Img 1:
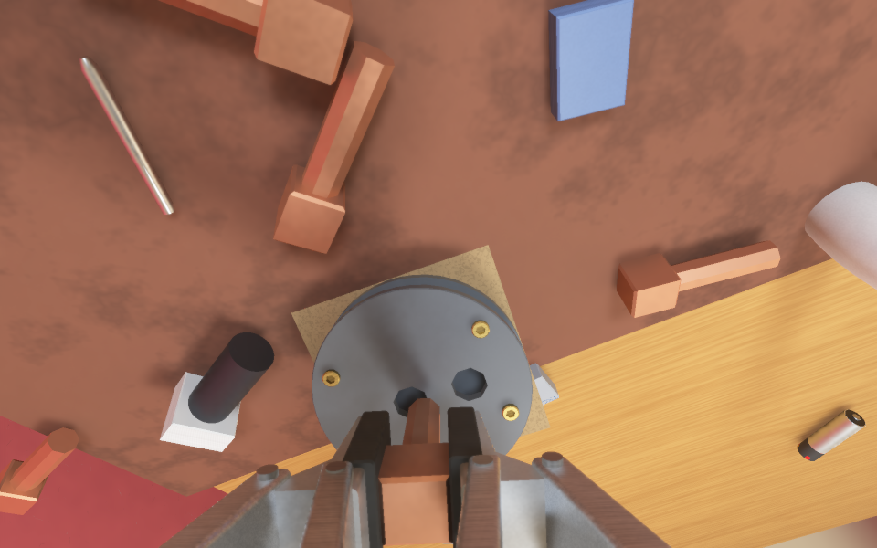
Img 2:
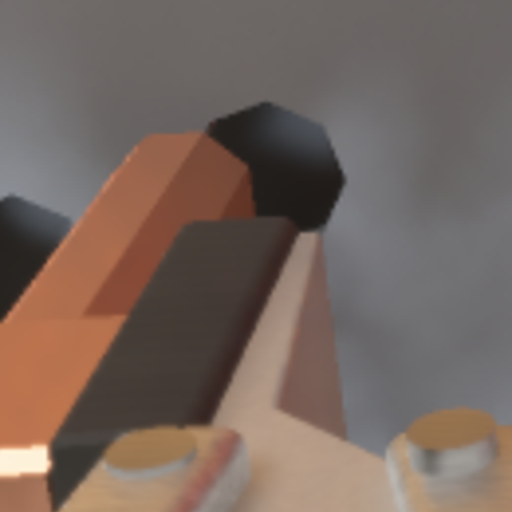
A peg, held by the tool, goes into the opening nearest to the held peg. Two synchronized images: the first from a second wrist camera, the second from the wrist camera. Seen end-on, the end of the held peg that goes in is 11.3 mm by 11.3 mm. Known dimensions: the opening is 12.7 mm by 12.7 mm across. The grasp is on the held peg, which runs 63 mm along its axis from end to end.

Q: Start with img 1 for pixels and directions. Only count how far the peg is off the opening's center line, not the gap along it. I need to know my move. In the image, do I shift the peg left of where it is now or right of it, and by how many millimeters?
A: Left of it, 5.5 mm
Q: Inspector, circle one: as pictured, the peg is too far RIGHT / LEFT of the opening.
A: Right
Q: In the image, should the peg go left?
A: Yes
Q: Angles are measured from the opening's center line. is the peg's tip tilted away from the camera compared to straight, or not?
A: yes
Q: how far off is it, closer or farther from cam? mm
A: closer, 0.7 mm
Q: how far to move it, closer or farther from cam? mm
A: farther, 0.7 mm
